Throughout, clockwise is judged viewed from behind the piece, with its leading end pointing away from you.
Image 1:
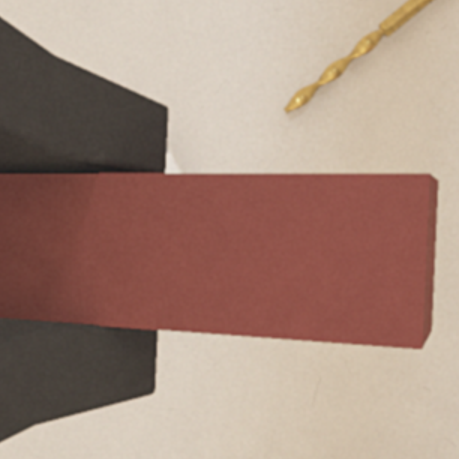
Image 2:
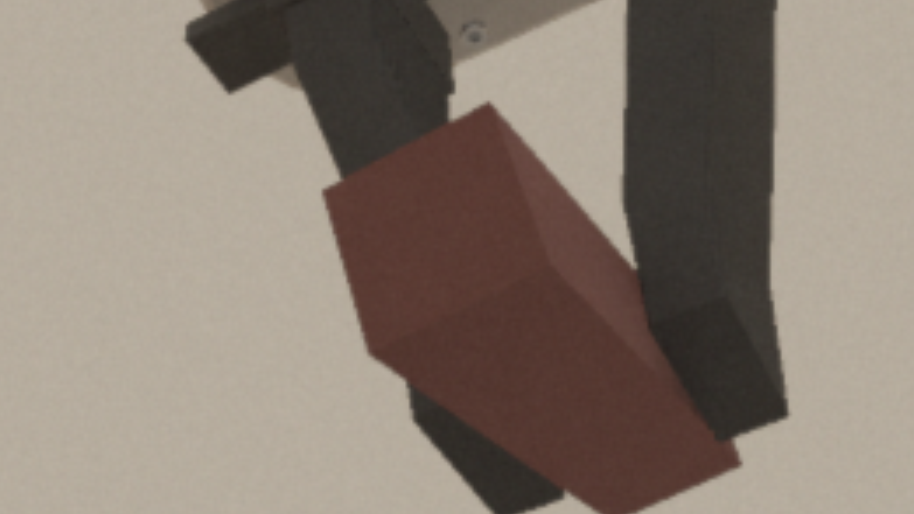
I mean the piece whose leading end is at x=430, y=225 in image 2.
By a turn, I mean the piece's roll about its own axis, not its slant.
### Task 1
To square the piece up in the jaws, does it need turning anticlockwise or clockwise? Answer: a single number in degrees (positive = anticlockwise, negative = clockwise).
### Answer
4
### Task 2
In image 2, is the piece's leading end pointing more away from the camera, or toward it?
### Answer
toward
